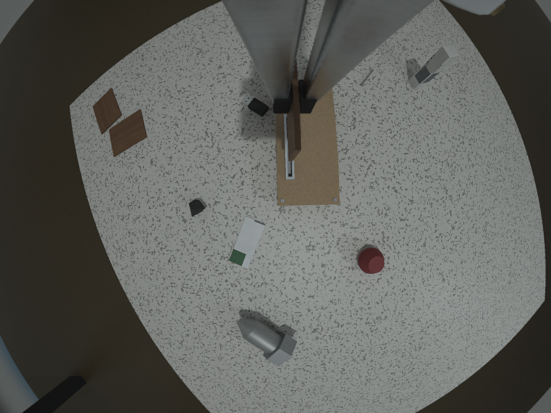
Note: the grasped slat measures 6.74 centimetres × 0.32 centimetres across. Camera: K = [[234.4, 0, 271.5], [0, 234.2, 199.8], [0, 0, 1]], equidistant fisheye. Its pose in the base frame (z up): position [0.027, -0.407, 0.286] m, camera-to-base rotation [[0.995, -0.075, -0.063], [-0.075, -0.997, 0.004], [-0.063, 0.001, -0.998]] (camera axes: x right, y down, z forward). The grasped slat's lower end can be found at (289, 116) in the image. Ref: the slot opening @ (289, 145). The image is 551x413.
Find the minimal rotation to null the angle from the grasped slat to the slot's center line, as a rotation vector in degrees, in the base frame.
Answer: [-3, -3, 0]

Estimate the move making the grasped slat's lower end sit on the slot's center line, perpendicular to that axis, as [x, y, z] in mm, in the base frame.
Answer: [0.6, -2.1, 0.0]

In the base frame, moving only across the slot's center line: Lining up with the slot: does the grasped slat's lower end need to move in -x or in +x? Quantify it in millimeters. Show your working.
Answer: Move right ≈ 0.8 mm, along [1.00, -0.08, 0.00]
Move down in the image ≈ 2.0 mm, along [-0.08, -1.00, 0.00]
x: 0.8 × 1.0 + 2.0 × -0.08 = 0.6 mm
So: 0.6 mm +x

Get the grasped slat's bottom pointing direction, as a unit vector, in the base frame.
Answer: [-0.06, 0.05, -1.00]

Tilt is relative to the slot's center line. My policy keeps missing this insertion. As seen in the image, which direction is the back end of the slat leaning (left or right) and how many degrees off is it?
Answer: Right, 4 degrees

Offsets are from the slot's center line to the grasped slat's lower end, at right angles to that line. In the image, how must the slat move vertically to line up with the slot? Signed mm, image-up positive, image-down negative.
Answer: -2.0 mm

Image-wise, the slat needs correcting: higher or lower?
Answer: Lower

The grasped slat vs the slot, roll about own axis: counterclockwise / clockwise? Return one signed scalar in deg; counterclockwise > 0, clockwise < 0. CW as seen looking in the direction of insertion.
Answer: 0

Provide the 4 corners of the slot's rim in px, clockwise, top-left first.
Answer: (286, 116), (290, 116), (292, 176), (288, 176)

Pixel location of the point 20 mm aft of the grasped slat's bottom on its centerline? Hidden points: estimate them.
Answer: (291, 107)

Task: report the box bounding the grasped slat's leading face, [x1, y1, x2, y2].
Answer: [285, 76, 292, 161]

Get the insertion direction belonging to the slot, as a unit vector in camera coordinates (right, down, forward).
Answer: [0.06, 0.00, 1.00]

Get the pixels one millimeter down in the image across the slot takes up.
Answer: 0.9

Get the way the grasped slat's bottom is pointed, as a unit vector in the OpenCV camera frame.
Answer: [0.00, -0.05, 1.00]

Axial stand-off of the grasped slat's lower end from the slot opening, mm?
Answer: Can't tell exactly from nearly end-on: probably 67 to 94 mm. A look from the side would settle it.

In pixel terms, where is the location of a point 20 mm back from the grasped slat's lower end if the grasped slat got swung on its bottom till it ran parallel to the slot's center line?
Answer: (289, 106)

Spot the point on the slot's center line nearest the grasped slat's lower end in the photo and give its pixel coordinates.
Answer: (290, 119)

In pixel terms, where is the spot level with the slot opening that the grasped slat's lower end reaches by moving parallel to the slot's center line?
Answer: (288, 143)
